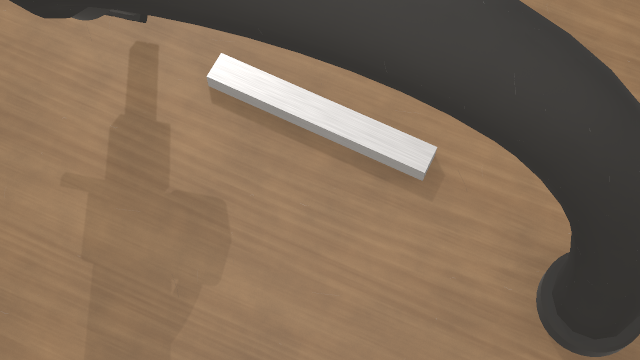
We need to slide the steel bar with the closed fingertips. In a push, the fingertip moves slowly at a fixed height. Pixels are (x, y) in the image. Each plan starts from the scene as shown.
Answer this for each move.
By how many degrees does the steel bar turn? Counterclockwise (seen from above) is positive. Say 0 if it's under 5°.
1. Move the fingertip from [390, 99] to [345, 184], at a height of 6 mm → -39
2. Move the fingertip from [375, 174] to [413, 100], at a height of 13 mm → 33
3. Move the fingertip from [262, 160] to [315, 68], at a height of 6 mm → -35
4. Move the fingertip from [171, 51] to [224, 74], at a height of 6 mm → 0
